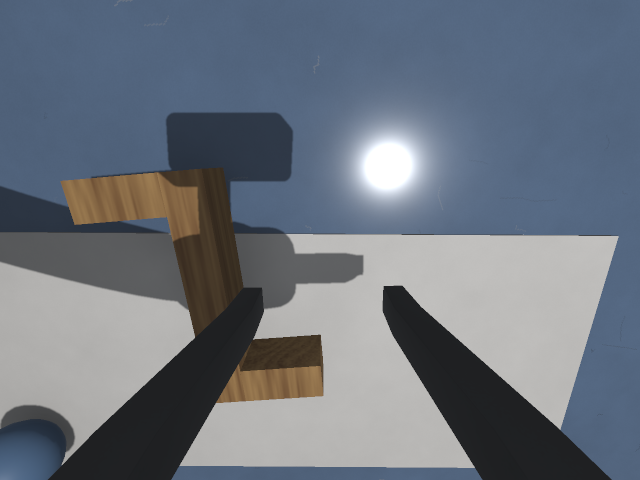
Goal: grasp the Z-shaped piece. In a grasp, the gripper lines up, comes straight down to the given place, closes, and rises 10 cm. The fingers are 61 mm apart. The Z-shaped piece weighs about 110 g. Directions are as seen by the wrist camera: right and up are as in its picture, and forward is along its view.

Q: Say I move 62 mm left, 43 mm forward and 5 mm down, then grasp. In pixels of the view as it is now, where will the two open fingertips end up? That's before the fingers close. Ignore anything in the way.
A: (183, 293) and (274, 292)

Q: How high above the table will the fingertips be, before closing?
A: 11 mm

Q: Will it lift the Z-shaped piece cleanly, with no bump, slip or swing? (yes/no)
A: yes
